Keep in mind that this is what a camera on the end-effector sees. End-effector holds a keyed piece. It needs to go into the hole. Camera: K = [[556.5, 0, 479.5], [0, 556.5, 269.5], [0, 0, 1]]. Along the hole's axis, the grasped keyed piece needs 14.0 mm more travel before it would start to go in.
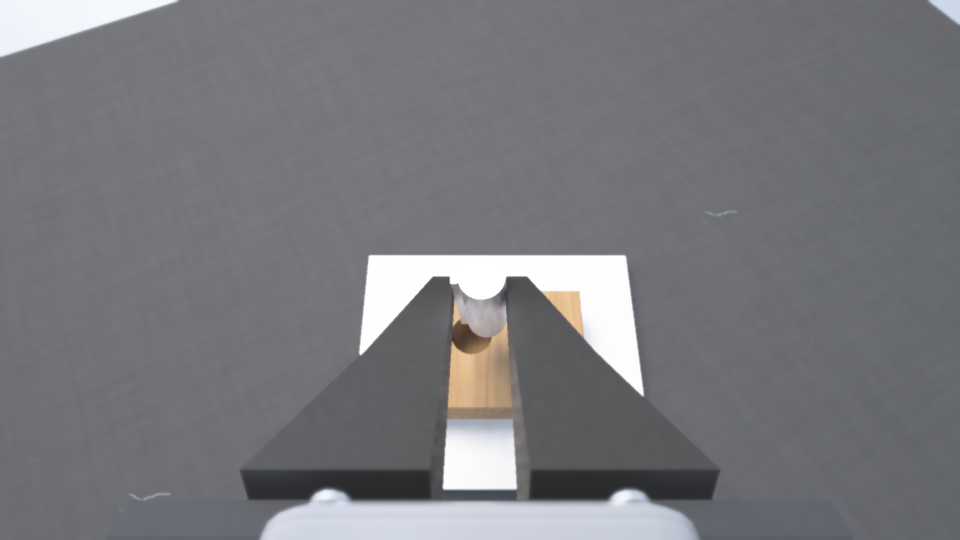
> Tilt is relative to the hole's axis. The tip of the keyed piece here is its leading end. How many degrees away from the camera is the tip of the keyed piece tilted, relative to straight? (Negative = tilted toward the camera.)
2°
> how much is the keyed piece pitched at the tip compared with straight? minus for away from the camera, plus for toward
-2°
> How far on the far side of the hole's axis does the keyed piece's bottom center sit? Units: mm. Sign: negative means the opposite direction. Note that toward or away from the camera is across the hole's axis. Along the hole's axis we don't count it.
-0.5
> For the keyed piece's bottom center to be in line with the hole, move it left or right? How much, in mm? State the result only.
left, 4.4 mm
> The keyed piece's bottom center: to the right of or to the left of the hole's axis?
right
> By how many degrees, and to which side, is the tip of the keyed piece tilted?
3° to the right
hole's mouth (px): (471, 334)
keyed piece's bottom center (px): (487, 318)
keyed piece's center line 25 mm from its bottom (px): (482, 282)
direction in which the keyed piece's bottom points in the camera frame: [0.06, 0.41, 0.91]
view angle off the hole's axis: 20°
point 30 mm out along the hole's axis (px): (469, 292)
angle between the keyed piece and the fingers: 52°
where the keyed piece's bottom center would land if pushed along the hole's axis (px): (486, 336)
